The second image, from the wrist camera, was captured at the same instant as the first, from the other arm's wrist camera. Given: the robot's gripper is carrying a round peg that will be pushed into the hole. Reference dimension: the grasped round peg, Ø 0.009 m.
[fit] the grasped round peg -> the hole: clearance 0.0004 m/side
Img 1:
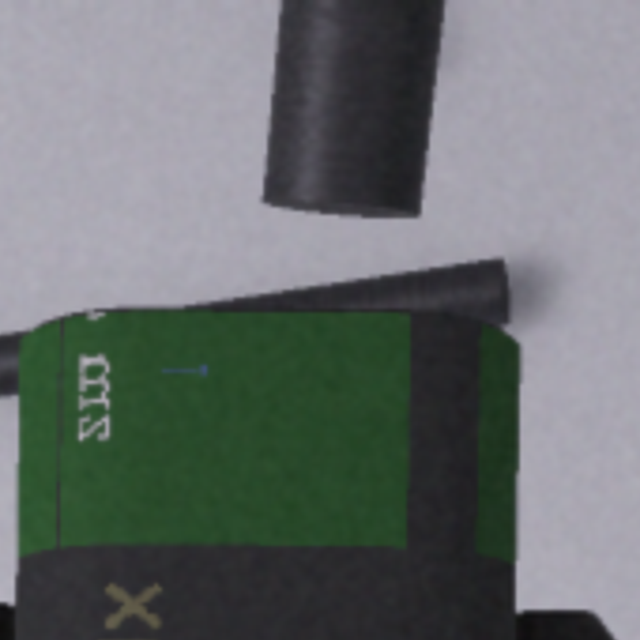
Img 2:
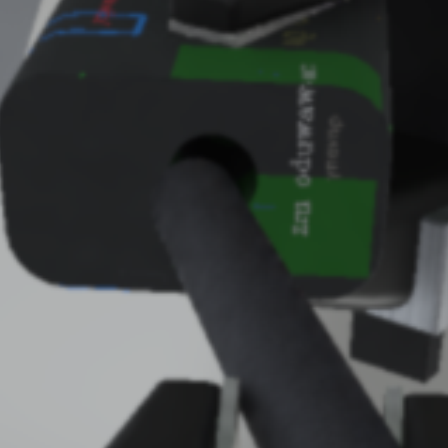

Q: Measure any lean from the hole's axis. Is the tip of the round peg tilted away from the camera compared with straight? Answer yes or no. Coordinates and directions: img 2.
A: yes
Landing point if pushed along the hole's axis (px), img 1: [337, 417]
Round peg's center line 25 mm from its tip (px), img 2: [245, 298]

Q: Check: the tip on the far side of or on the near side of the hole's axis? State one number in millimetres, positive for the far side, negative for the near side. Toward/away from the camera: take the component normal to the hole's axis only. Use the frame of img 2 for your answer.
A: -2

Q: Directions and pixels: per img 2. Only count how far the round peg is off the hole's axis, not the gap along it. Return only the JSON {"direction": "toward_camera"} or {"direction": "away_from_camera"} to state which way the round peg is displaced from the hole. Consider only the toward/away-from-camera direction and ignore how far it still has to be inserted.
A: {"direction": "toward_camera"}

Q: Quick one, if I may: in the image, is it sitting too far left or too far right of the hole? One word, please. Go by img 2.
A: left

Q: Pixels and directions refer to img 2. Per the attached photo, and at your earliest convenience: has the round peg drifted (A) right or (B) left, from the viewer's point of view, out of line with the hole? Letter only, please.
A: B
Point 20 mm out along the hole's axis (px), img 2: [195, 258]
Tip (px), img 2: [193, 203]
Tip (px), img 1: [341, 209]
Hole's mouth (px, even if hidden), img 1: [301, 413]
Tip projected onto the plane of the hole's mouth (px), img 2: [204, 159]
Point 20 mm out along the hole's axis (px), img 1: [308, 52]
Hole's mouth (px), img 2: [213, 178]
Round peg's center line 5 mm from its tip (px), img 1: [351, 113]
